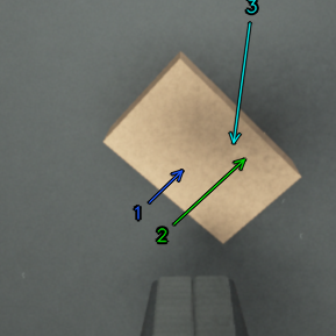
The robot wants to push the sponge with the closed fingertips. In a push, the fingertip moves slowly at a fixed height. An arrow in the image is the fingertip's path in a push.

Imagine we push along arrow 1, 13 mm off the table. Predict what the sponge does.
It slides along with almost no turn.
